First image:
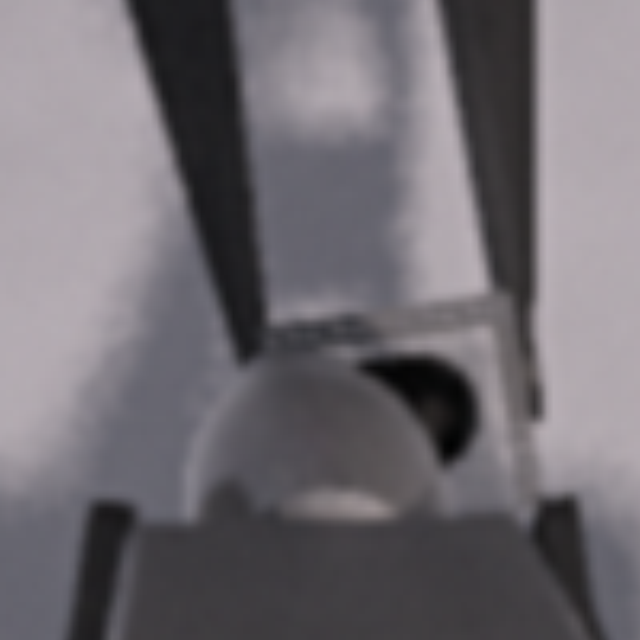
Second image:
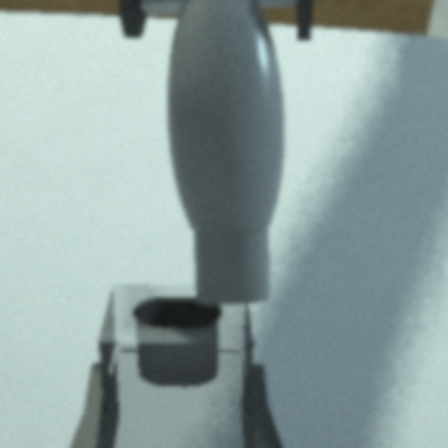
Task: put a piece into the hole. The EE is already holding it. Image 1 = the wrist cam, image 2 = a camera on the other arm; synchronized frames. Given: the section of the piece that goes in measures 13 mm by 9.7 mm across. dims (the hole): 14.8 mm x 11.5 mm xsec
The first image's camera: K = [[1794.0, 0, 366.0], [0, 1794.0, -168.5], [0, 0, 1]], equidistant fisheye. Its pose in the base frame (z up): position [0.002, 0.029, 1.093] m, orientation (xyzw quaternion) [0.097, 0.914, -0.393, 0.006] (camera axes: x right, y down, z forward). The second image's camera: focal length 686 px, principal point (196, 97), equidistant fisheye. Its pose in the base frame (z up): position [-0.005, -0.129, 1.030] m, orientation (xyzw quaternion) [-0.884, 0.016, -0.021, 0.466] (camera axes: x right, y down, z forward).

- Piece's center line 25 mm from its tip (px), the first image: (309, 469)
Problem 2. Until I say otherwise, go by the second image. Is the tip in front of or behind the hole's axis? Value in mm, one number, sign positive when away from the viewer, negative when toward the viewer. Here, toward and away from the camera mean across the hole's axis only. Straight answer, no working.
-3
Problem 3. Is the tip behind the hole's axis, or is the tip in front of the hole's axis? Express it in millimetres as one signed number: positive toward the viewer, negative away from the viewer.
+3
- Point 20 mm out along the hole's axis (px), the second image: (176, 205)
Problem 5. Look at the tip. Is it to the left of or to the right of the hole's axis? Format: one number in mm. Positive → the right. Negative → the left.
+10
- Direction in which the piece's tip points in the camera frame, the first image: [-0.08, 0.07, 0.99]
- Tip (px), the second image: (233, 300)
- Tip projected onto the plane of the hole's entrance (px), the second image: (233, 319)
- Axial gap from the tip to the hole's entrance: 4 mm
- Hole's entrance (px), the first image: (400, 416)
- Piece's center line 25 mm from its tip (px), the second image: (227, 154)
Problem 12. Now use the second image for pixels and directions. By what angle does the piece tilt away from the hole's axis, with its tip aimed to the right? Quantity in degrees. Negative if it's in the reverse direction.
+3
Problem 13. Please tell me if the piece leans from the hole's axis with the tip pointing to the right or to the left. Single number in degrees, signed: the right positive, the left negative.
+3
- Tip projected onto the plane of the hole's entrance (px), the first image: (299, 401)
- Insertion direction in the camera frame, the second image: [0.00, 0.98, 0.18]
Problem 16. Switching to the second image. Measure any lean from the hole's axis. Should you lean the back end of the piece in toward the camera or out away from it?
toward
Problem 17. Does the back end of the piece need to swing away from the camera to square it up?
No
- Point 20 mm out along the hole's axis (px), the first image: (402, 403)
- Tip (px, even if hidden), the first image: (297, 398)
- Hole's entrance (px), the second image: (177, 311)
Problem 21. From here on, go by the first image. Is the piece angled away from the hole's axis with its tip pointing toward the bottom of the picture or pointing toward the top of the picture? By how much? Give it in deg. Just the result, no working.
18° up
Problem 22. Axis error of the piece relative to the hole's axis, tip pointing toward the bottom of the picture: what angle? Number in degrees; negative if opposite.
-18
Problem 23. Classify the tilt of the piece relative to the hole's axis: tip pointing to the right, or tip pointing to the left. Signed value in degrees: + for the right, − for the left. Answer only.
-5
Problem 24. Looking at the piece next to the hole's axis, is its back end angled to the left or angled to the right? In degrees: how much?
5° right
